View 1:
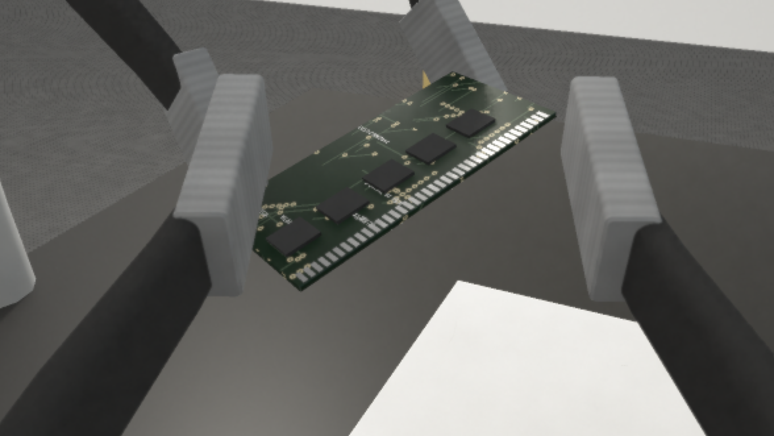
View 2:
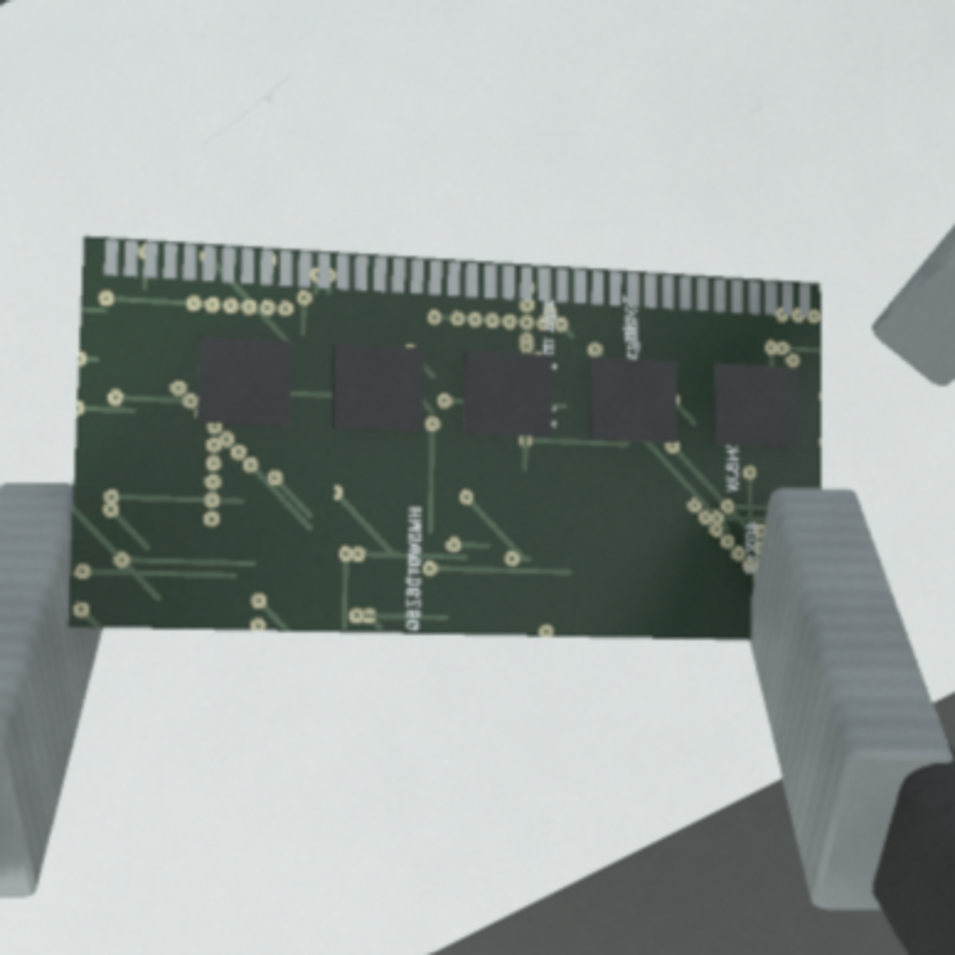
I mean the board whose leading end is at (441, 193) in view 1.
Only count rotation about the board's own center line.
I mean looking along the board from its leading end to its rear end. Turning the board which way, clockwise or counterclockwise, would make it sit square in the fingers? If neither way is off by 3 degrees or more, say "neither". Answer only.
Clockwise
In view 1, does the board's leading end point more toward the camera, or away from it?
Toward
